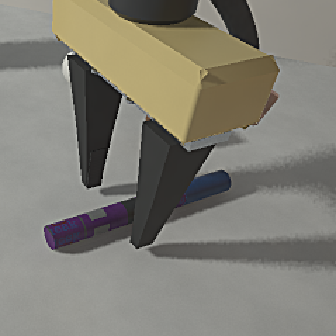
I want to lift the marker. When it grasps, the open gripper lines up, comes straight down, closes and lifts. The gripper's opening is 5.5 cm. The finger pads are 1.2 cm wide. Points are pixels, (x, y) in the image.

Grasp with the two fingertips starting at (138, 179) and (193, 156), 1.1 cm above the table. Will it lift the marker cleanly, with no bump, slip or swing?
No.
